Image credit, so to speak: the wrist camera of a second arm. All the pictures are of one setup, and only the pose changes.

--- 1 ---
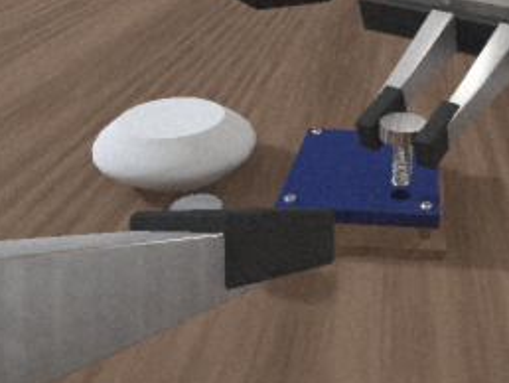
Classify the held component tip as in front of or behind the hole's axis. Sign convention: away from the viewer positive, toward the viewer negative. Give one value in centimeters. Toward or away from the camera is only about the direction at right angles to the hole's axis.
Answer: -0.02
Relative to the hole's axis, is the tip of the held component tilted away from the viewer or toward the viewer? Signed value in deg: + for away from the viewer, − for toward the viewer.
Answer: +0.1
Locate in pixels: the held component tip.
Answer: (401, 182)

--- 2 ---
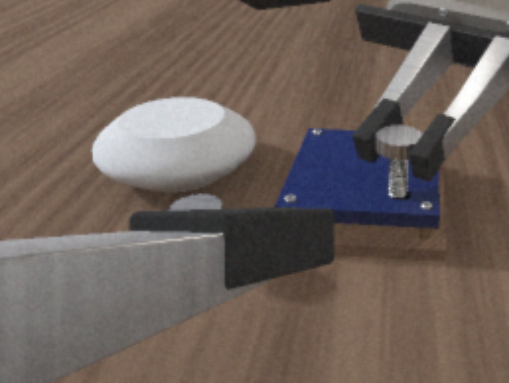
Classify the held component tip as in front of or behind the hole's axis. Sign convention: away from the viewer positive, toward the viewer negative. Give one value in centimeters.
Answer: +0.10
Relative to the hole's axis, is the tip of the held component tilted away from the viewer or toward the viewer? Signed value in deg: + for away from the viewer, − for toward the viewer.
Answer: +0.2
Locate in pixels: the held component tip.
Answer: (397, 193)

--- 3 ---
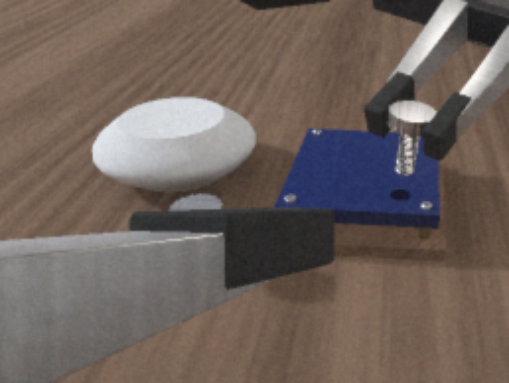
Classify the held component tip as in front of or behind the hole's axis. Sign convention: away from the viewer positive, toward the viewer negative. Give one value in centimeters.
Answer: +0.14
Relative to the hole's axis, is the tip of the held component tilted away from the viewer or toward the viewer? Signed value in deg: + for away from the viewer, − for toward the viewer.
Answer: +2.5
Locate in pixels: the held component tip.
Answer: (404, 170)
